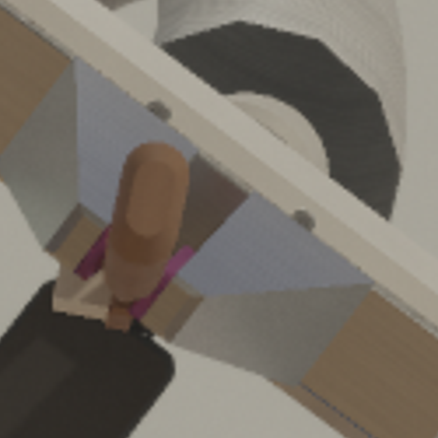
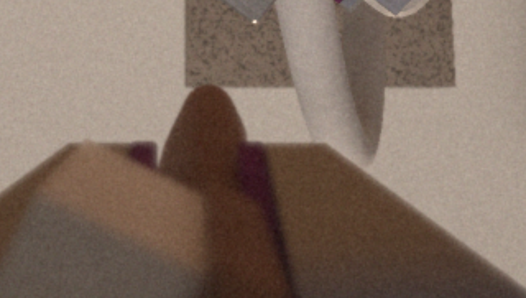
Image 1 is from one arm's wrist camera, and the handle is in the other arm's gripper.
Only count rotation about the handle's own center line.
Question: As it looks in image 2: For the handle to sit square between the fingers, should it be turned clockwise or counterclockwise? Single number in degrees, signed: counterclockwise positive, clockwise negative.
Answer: 26
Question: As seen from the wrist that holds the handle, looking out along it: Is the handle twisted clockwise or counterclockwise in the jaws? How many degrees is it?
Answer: 26° clockwise
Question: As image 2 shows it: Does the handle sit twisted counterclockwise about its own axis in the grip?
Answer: no
